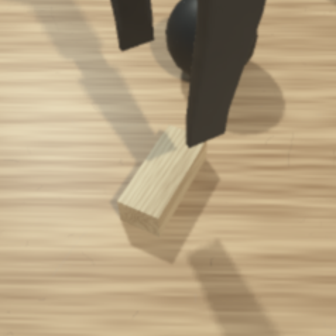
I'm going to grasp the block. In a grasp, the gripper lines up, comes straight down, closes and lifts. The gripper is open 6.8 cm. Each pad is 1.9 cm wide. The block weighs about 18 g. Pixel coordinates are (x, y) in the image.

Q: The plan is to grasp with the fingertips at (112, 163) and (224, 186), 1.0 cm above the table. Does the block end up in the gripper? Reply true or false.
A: true
